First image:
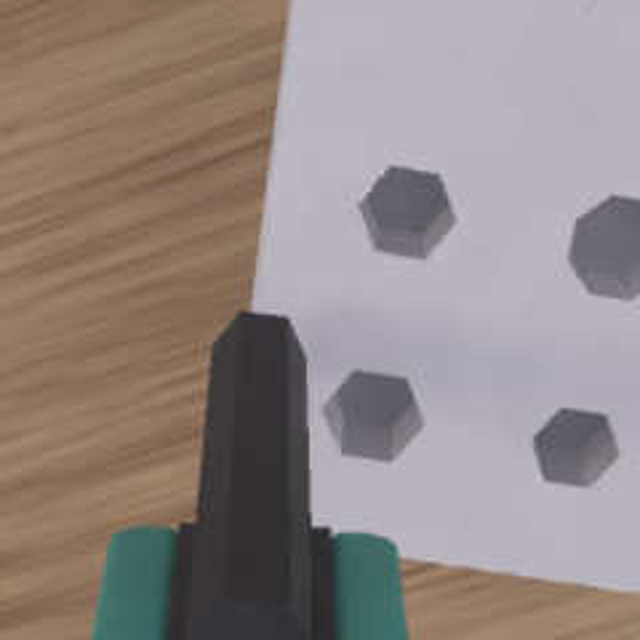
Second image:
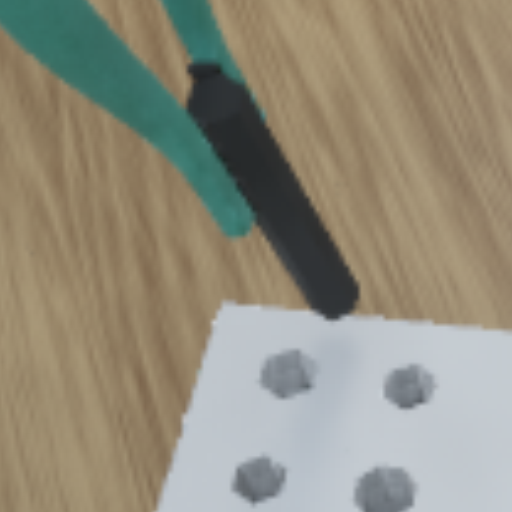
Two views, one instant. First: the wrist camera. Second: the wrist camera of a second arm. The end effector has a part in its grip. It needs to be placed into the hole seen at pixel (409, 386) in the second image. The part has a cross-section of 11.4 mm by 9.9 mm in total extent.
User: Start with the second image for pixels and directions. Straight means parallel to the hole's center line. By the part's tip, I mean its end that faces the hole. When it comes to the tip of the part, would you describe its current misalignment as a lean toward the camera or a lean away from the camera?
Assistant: Away
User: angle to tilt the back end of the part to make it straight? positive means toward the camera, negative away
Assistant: -2°
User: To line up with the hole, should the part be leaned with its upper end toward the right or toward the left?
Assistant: Its upper end should be leaned toward the right.
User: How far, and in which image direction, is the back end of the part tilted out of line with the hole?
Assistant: 8° to the left
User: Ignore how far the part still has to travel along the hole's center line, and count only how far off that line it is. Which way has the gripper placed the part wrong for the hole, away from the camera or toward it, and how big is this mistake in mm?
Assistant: Away from the camera, 21.3 mm.
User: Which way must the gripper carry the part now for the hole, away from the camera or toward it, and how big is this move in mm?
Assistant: Toward the camera, 21.3 mm.
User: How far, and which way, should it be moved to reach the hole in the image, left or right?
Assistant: 9.3 mm right
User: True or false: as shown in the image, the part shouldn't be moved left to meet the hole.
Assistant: True
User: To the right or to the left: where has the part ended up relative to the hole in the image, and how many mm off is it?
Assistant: To the left, 9.3 mm
